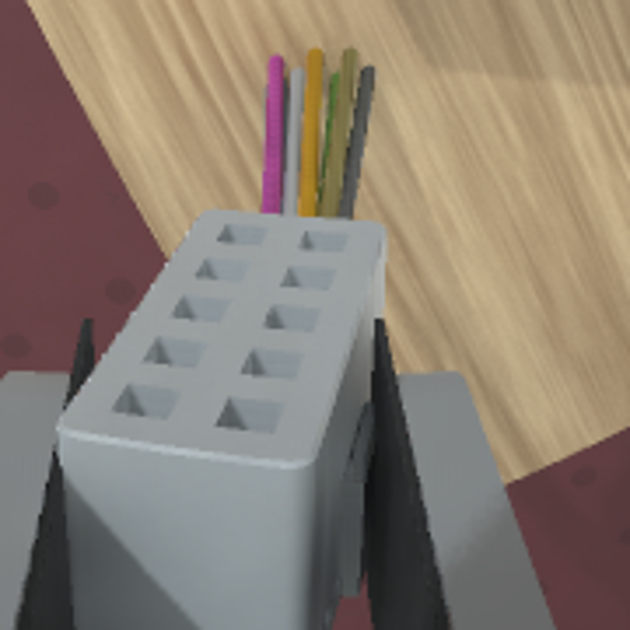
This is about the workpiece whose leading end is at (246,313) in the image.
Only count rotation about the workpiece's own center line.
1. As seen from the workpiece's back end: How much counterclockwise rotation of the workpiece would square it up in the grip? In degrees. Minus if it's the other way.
-13
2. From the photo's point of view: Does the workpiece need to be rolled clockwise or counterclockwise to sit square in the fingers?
Counterclockwise
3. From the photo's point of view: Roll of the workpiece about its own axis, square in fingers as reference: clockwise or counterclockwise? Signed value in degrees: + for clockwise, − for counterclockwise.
+13
